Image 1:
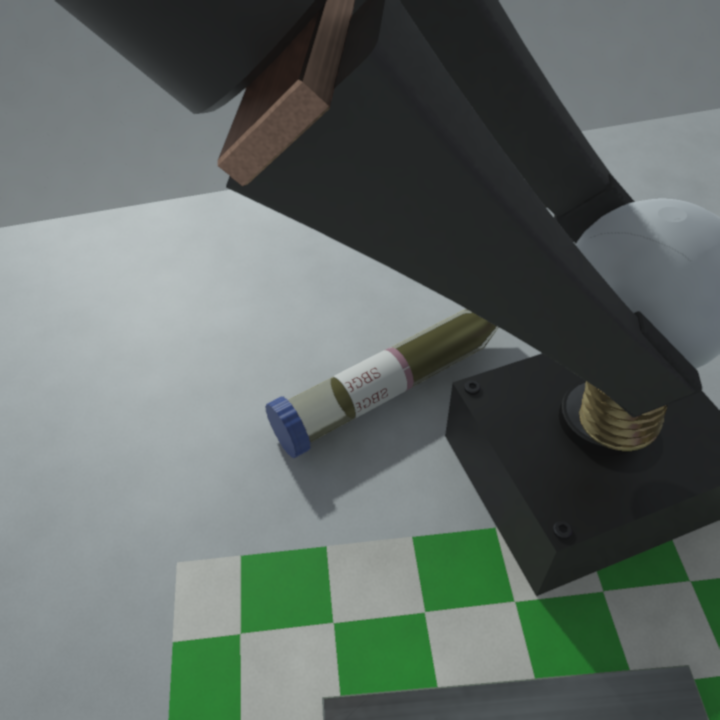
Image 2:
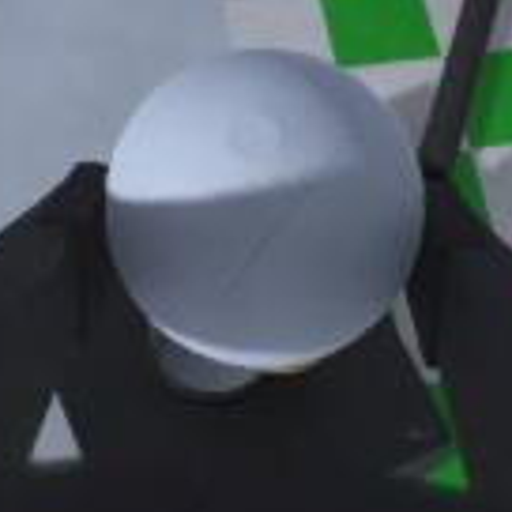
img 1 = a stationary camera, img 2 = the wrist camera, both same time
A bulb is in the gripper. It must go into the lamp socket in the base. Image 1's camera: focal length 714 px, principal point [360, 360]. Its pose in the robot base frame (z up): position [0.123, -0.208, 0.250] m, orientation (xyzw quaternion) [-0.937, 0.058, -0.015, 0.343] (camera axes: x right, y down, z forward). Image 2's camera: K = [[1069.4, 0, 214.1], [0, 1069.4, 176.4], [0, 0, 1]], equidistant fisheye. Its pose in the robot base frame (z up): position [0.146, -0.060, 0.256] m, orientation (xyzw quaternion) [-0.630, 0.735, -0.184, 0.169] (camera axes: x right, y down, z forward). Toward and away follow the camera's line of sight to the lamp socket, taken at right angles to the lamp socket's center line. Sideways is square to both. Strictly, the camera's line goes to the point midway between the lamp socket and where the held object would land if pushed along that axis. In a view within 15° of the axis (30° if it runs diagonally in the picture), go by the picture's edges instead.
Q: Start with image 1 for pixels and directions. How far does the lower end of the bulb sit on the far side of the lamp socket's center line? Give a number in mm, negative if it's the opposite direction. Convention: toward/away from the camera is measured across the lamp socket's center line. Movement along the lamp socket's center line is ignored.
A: -13.0

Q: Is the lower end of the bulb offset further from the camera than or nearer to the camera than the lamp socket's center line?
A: nearer

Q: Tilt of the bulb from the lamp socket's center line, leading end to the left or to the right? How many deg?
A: right, 6°

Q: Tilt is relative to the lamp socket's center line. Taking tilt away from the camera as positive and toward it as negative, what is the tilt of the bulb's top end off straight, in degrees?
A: +3°

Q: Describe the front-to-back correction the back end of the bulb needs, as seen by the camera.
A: Leaning toward the camera
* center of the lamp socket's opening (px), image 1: [605, 411]
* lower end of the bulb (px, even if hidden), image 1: [619, 421]
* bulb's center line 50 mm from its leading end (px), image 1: [648, 306]
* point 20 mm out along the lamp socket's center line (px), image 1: [620, 375]
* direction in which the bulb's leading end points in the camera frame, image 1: [0.09, 0.71, 0.70]
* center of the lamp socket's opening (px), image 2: [213, 331]
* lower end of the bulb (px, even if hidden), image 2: [282, 314]
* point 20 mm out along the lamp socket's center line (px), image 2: [212, 295]
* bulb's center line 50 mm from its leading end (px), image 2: [266, 222]
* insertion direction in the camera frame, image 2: [0.02, 0.48, 0.88]
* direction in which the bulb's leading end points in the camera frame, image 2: [0.11, 0.41, 0.90]
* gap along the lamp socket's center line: 13.2 mm
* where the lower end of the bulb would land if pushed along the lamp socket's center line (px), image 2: [280, 337]
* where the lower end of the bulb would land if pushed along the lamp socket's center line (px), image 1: [608, 444]
